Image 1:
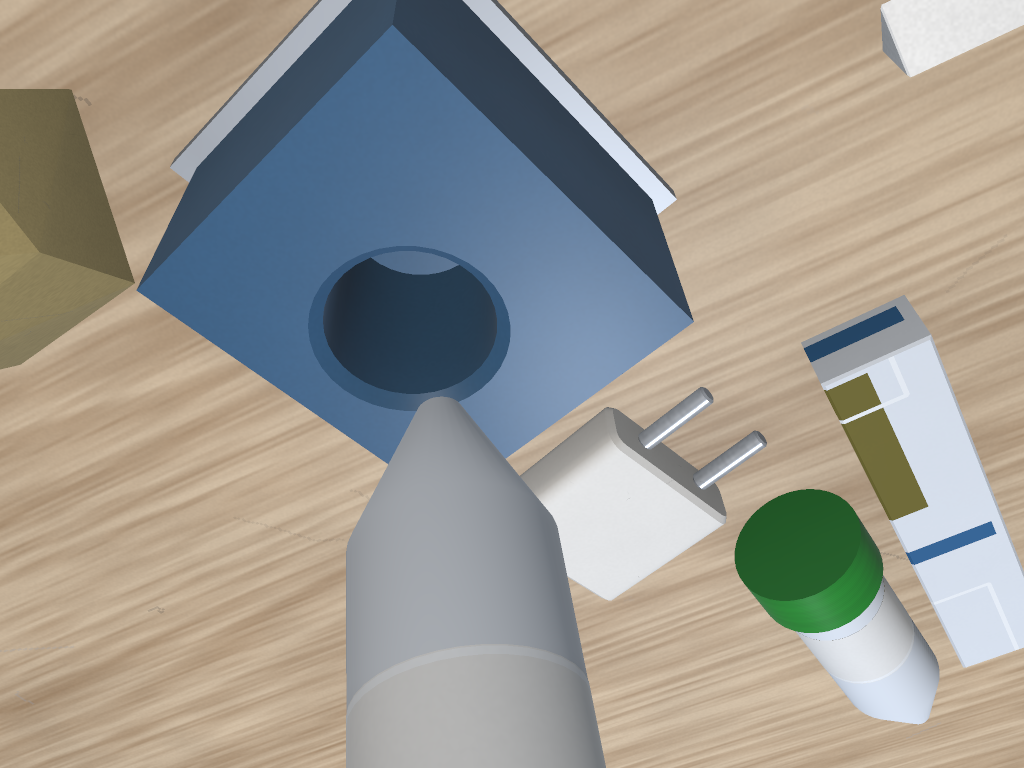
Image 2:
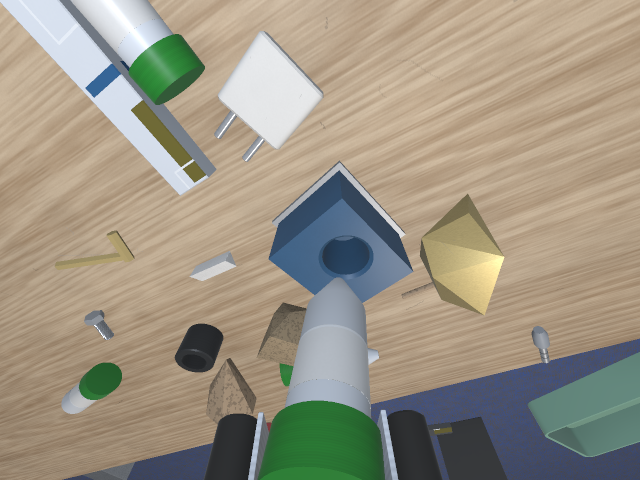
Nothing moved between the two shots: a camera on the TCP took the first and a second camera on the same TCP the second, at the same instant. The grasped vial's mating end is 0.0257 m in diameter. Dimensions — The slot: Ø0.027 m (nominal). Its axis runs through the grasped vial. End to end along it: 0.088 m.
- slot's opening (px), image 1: (410, 333)
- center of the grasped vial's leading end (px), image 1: (439, 413)
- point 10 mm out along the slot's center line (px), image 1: (407, 373)
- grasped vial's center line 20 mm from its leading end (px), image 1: (451, 530)
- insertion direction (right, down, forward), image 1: [-0.05, -0.61, 0.79]
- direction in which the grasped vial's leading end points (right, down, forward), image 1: [-0.13, -0.69, 0.71]
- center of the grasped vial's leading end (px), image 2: (338, 282)
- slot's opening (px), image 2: (346, 258)
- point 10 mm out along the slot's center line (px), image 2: (347, 269)
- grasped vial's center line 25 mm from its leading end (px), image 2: (335, 316)
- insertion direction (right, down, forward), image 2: [0.01, -0.55, 0.84]
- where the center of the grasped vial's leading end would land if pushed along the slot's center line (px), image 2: (337, 259)
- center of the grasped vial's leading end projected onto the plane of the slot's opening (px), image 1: (441, 330)
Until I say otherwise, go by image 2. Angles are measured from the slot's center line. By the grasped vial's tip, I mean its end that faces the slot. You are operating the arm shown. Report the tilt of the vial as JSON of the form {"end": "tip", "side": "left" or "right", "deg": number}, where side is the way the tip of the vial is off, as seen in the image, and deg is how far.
{"end": "tip", "side": "right", "deg": 4}
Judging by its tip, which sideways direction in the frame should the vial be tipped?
Left
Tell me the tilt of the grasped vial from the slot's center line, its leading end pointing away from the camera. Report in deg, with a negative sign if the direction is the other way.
7
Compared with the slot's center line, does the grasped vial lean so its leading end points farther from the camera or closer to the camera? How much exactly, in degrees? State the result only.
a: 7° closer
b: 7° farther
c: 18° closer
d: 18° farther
b
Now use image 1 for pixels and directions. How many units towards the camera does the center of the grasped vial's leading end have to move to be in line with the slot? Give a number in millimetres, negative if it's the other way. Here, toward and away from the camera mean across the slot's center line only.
-1
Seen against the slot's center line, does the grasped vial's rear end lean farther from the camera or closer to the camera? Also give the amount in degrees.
6° farther
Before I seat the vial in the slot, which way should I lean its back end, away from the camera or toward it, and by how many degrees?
Toward the camera, by 6 degrees.
